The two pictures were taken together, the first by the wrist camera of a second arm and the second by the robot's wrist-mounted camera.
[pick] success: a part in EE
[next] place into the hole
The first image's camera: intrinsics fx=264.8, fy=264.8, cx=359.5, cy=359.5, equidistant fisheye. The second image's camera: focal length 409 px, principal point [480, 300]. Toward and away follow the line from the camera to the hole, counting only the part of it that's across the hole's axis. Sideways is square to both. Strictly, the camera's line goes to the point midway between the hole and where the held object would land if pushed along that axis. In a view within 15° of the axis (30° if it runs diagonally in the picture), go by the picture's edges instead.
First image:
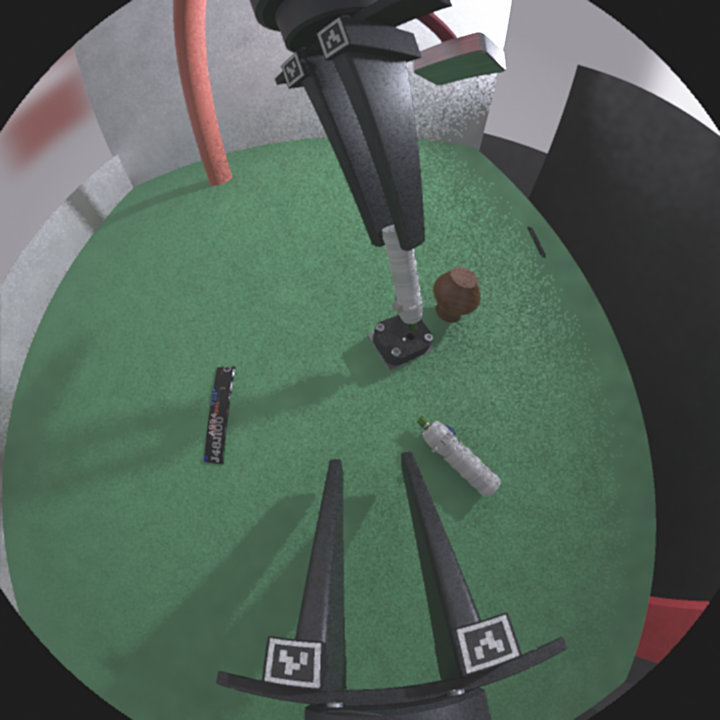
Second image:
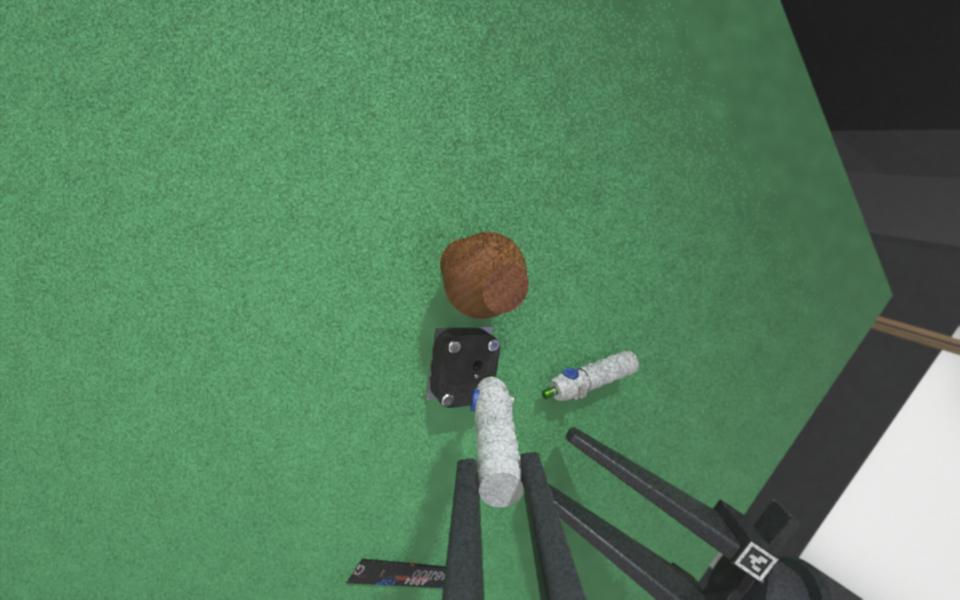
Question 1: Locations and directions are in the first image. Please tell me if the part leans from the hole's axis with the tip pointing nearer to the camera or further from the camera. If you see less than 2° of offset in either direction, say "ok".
Nearer

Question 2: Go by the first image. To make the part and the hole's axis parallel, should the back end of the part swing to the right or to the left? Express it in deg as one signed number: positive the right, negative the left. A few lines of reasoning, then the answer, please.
Tip at [413, 328]
50 mm back along its center line: [402, 262]
If it were straight, that would be at [434, 276]
The difference has a component of 36.4 px to the left
At about 1.75 px/mm, that's 36.4 / 1.75 = 20.8 mm
Its back end leans asin(20.8 / 50) = 25° that way, so its tip points to the right
=> +25

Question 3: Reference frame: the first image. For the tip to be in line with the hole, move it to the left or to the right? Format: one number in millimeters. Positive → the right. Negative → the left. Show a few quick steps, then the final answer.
Tip at [413, 328], hole at [410, 336]
Gap along the axis ≈ 12.6 mm
Pushed straight in, it lands at [409, 338]
Its miss has a component of 1.0 px to the left
Scale that way ≈ 1.35 px/mm
Offset = 1.0 / 1.35 = 0.7 mm
=> +0.7

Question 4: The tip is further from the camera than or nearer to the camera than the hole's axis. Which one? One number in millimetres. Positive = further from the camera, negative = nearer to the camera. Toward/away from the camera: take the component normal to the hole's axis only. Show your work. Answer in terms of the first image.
The first image: tip at [413, 328], hole at [410, 336]
The second image: tip at [489, 379], hole at [477, 365]
Let g be the gap along the axis, d the offset away from the first image's camera, and s the offset to the right in the first image
s ≈ -0.8 mm
In the first image it looks 6.0 mm out along the axis: 0.6 g + 0.8 d = 6.0
In the second image it looks 8.9 mm out along the axis: 0.6 g - 0.77 d + 0.22 s = 8.9
Solving: g = 12.6 mm, d = -2.0 mm
=> -2.0

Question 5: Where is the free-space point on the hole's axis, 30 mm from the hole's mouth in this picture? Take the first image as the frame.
[421, 311]

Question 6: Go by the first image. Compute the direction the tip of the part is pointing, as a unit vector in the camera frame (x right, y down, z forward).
[0.24, 0.71, 0.66]

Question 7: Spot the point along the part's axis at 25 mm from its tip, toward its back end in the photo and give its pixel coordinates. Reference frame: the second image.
[492, 408]

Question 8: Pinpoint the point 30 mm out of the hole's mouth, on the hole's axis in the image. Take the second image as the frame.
[507, 390]

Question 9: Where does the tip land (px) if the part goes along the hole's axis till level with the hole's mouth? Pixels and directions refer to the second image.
[478, 369]

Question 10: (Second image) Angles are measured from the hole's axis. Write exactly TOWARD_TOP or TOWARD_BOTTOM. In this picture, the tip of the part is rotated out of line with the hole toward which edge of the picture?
TOWARD_TOP
